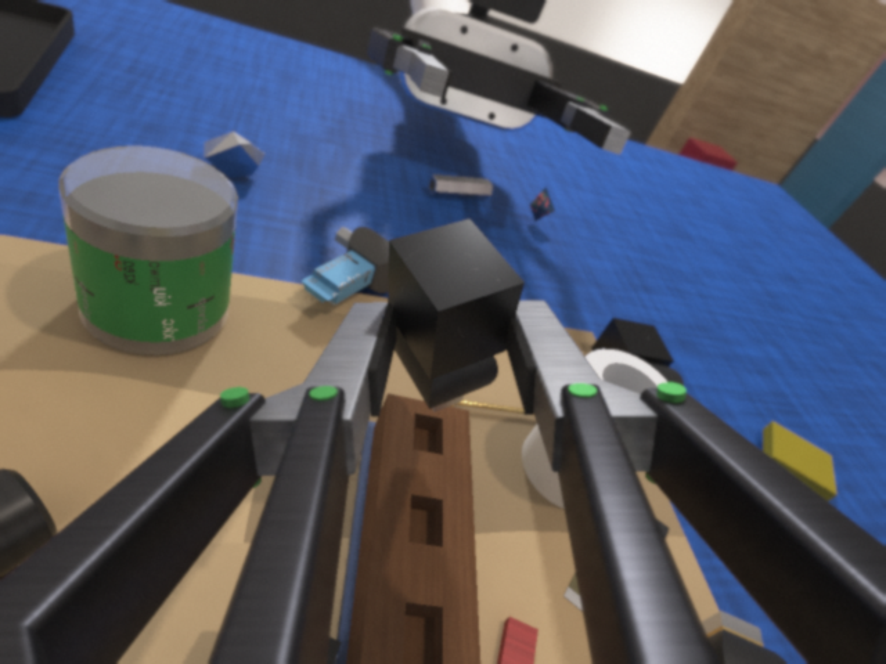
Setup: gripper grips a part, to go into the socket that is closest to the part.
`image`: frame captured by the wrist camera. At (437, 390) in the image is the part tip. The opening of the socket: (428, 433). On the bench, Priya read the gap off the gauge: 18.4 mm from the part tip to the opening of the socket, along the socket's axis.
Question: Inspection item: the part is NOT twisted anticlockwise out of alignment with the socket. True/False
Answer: False

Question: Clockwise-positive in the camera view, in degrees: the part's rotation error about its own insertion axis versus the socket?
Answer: -29.4°

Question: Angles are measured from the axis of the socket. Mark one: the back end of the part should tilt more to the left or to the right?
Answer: right

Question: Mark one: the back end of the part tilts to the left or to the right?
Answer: left

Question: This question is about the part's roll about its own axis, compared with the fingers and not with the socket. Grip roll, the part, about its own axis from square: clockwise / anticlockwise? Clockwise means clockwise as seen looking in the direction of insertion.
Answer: anticlockwise

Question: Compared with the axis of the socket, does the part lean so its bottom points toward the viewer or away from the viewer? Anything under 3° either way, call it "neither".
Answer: away

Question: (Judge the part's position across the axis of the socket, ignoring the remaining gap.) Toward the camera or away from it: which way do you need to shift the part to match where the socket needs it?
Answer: Toward

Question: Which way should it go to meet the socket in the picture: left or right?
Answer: Right

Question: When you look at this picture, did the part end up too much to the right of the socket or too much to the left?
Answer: left

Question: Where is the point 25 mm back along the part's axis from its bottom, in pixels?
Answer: (444, 339)

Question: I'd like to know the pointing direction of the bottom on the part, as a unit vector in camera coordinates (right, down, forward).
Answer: [-0.09, 0.66, 0.74]

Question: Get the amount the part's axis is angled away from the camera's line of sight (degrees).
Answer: 35.3°

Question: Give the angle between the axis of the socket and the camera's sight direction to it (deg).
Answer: 39.7°

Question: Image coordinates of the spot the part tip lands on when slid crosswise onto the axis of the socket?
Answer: (446, 399)

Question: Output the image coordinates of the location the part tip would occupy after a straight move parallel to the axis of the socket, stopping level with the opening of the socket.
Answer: (420, 424)
